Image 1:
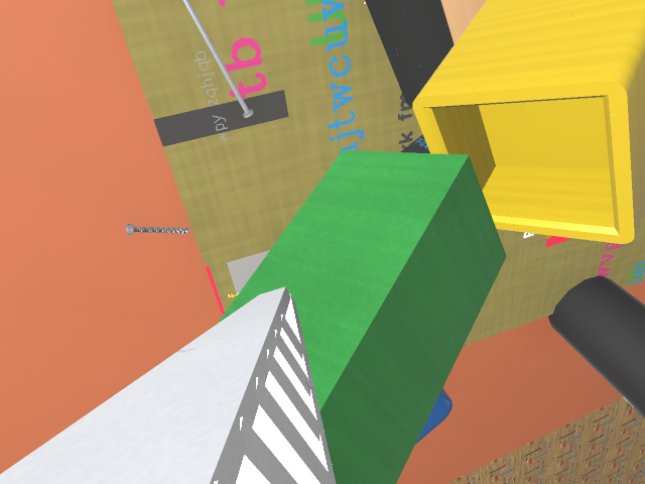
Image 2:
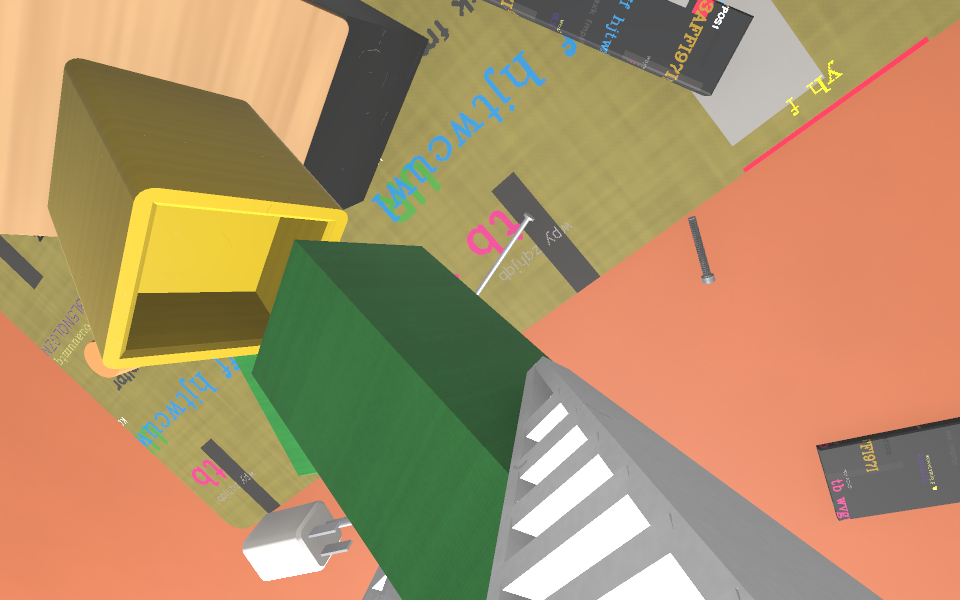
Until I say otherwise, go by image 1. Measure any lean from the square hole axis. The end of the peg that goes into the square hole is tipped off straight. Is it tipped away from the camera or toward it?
toward
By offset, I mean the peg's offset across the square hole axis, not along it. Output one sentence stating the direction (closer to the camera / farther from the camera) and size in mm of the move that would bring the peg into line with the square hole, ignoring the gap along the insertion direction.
Move it 10.9 mm closer to the camera.
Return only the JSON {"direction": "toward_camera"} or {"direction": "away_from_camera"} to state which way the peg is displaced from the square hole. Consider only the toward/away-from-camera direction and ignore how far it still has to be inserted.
{"direction": "away_from_camera"}
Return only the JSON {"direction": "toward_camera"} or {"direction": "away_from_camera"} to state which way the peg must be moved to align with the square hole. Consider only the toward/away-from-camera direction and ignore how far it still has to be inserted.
{"direction": "toward_camera"}
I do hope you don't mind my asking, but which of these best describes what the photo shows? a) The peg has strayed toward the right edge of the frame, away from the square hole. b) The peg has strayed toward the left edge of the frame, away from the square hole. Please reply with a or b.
b
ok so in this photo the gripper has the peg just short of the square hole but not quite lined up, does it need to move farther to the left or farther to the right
farther to the right
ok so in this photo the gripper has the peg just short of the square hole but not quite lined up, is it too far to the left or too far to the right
too far to the left
